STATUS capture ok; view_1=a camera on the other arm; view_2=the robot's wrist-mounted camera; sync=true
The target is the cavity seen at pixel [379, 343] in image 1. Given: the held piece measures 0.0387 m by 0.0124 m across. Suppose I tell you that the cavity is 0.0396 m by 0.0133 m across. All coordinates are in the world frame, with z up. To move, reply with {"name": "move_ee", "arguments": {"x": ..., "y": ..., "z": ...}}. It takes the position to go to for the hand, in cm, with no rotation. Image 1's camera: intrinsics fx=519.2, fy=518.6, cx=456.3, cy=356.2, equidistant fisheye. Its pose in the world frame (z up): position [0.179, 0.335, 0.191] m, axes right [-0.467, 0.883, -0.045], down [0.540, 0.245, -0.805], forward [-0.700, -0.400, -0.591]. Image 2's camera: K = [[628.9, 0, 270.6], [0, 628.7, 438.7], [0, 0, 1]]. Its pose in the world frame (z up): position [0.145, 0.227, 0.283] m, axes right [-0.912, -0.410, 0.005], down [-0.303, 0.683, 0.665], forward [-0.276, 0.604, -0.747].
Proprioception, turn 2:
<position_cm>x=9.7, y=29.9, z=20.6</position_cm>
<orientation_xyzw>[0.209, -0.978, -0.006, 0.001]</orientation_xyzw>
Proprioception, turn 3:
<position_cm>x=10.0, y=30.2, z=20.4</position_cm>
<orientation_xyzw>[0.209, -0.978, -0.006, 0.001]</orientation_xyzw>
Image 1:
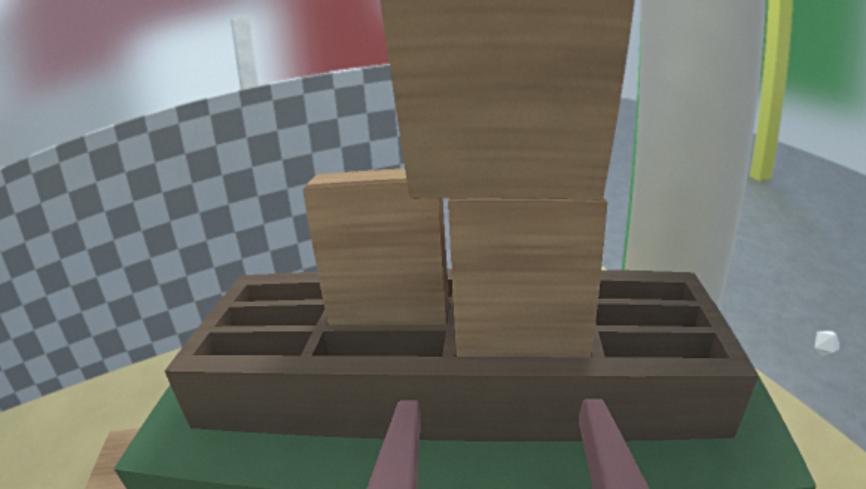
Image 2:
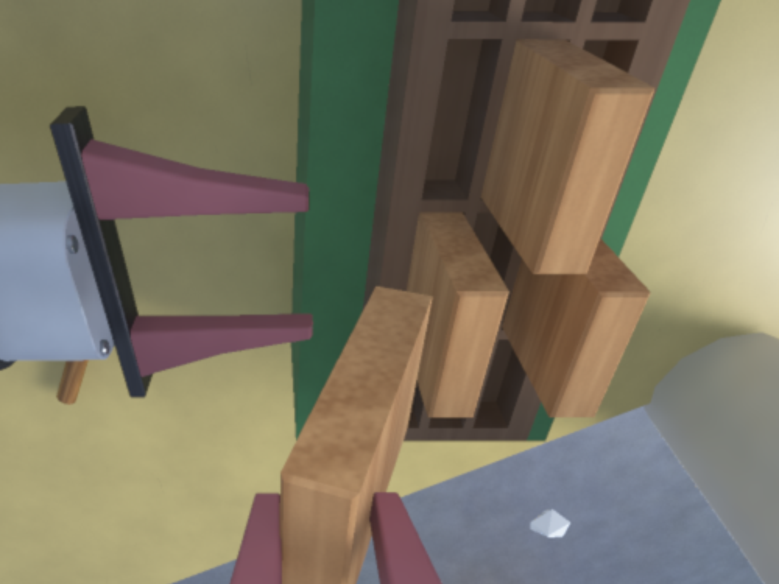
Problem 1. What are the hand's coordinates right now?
x=10.0, y=30.2, z=20.4
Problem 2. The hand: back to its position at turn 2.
{"name": "move_ee", "arguments": {"x": 9.7, "y": 29.9, "z": 20.6}}
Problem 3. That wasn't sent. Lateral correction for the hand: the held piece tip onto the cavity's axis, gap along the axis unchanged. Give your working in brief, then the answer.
Now at x=10.0, y=30.2, z=20.4
Move by x=-0.4, y=-4.3, z=0.0
x: 10.0 - 0.4 = 9.6
y: 30.2 - 4.3 = 25.9
z: 20.4 + 0.0 = 20.4
So: {"name": "move_ee", "arguments": {"x": 9.6, "y": 25.9, "z": 20.4}}
